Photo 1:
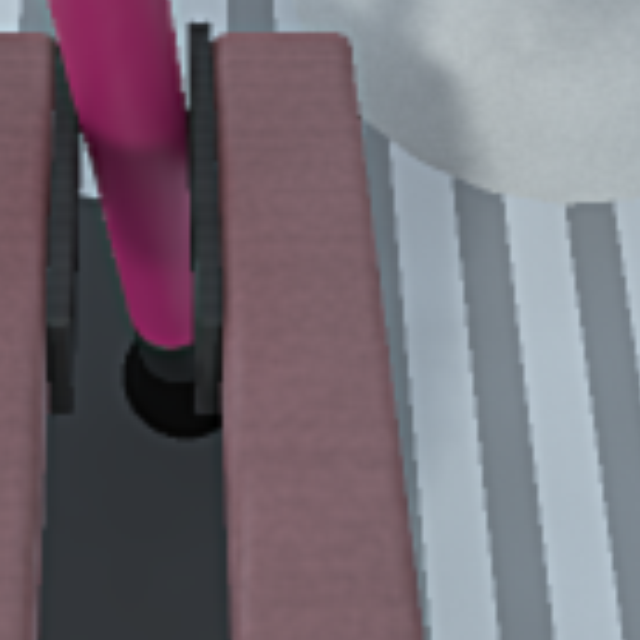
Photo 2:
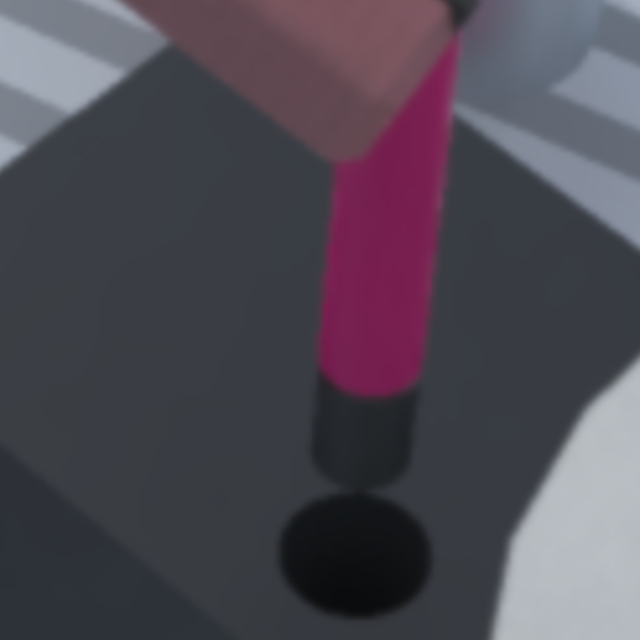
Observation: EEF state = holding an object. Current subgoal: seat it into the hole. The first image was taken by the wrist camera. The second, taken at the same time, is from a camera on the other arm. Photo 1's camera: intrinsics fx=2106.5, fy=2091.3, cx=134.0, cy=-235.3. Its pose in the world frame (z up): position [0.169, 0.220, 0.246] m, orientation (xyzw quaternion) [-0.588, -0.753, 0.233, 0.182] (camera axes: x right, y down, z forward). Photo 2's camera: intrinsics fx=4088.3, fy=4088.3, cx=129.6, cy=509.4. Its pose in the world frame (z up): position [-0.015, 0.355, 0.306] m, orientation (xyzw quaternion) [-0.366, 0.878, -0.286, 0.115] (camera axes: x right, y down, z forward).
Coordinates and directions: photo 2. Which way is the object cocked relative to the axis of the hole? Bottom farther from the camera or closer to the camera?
Closer
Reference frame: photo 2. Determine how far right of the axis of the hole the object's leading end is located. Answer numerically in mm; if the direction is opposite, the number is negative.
0
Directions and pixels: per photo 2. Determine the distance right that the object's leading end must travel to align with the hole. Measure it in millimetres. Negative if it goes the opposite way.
0
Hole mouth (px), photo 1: (185, 376)
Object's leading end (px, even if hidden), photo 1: (180, 344)
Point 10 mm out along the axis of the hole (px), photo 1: (187, 342)
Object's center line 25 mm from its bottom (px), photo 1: (161, 253)
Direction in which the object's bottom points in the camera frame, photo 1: [0.08, 0.54, 0.84]
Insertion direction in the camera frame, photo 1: [0.00, 0.56, 0.83]
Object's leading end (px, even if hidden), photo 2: (359, 461)
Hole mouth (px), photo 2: (355, 554)
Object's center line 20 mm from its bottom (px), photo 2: (378, 281)
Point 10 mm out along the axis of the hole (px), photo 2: (362, 479)
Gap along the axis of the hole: 11 mm
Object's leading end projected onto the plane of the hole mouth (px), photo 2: (352, 545)
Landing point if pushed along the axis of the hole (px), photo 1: (178, 382)
